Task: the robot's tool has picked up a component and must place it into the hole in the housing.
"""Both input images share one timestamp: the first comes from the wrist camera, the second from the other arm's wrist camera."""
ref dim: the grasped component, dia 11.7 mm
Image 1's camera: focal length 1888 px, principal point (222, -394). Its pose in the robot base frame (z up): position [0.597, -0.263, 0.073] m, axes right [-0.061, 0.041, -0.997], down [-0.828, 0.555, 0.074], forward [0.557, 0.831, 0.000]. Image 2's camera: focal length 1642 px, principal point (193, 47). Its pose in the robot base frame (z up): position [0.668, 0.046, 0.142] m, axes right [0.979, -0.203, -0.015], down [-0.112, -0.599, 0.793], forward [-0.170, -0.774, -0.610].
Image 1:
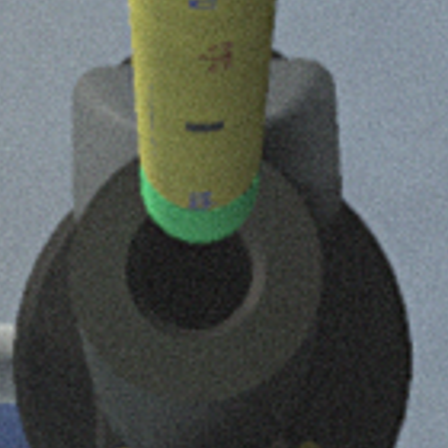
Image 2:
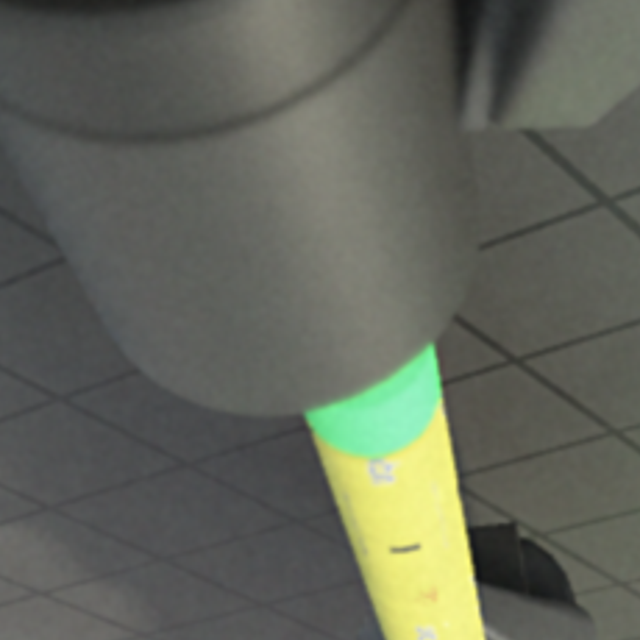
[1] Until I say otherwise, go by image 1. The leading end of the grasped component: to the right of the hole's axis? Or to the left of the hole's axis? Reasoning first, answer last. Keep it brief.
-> Leading end at (200, 185), hole at (195, 266)
Gap along the axis ≈ 19.8 mm
Pushed straight in, it lands at (201, 239)
Its miss has a component of 7.2 px right
Scale that way ≈ 9.14 px/mm
Offset = 7.2 / 9.14 = 0.8 mm
=> right

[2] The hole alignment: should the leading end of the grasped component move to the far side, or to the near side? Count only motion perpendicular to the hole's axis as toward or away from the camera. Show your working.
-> Image 1: leading end at (200, 185), hole at (195, 266)
Image 2: leading end at (355, 334), hole at (279, 227)
Let g be the gap along the axis, d the offset away from image 1's camera, and s the offset to the right in image 1
s ≈ 0.8 mm
In image 1 it looks 7.8 mm out along the axis: 0.25 g + 0.97 d - 0.01 s = 7.8
In image 2 it looks 9.8 mm out along the axis: 0.5 g + 0.21 d - 0.84 s = 9.8
Solving: g = 19.7 mm, d = 3.0 mm
=> near side

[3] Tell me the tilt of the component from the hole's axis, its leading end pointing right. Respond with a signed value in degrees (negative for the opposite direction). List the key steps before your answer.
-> Leading end at (200, 185)
30 mm back along its center line: (201, 86)
If it were straight, that would be at (196, 82)
The difference has a component of 4.5 px right
At about 11.37 px/mm, that's 4.5 / 11.37 = 0.4 mm
Its tail end leans asin(0.4 / 30) = 1° that way, so its leading end points left
=> -1

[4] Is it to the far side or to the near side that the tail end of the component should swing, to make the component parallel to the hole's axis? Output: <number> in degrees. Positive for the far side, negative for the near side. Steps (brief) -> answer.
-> If it were straight, the component would be seen about 17° from end-on
It's seen about 16° from end-on
Its tail end leans 17 - 16 = 1° to the near side, so its leading end points to the far side
=> 1
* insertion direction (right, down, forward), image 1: [0.00, 0.56, 0.83]
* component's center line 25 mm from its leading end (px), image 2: (385, 447)
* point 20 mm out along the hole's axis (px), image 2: (320, 348)
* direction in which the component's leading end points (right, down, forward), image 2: [-0.19, -0.56, -0.81]
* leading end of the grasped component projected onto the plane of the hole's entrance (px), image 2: (319, 213)
